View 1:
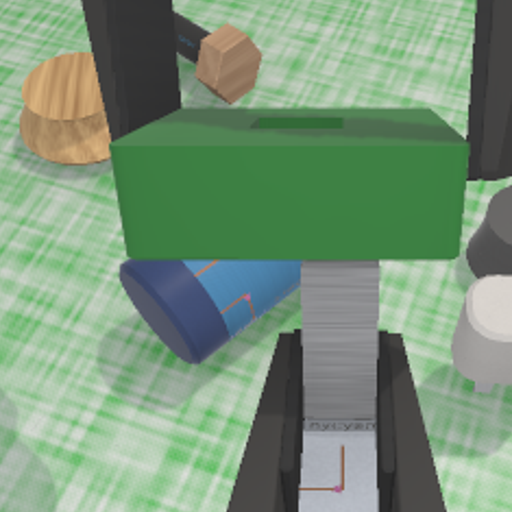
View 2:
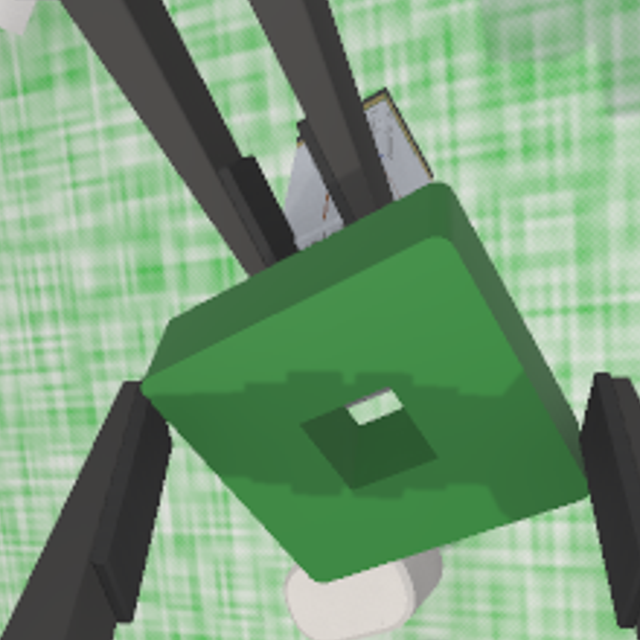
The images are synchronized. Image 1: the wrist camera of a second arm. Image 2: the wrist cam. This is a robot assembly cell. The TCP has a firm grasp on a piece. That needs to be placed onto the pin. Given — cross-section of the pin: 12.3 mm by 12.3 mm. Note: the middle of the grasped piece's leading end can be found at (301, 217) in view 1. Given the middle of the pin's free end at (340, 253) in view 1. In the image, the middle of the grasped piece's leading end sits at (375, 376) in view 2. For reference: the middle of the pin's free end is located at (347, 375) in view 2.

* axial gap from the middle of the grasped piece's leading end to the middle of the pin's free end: 6.0 mm
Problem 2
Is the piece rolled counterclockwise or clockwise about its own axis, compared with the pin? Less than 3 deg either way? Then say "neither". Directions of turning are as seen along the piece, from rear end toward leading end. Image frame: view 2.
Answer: neither
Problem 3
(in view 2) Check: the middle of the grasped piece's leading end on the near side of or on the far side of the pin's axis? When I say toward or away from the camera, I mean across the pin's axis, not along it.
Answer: near side
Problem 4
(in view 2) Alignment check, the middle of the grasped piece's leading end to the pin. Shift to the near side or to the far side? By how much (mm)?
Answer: far side, 5.0 mm
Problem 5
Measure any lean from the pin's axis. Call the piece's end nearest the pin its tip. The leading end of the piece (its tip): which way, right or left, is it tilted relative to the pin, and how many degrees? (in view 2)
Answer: Right, 2°
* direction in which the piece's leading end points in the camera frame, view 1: [0.00, 0.87, 0.49]
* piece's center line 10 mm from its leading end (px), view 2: (371, 422)
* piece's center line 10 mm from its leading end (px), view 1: (299, 150)
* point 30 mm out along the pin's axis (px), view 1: (340, 43)
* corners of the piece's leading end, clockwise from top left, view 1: (191, 188), (423, 188), (462, 261), (122, 260)
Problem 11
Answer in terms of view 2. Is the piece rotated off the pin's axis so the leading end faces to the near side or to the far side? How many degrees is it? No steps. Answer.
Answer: far side, 3 deg
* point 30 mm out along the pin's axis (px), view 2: (334, 530)
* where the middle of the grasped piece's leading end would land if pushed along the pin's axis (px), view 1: (302, 256)
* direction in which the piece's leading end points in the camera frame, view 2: [0.10, -0.67, 0.73]
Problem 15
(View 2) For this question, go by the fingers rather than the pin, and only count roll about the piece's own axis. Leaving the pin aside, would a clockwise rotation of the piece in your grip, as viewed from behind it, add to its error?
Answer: No
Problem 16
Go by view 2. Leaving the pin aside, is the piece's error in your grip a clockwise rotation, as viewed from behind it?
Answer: No
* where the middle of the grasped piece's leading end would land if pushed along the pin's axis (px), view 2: (377, 350)
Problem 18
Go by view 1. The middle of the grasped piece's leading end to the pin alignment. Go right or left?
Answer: right
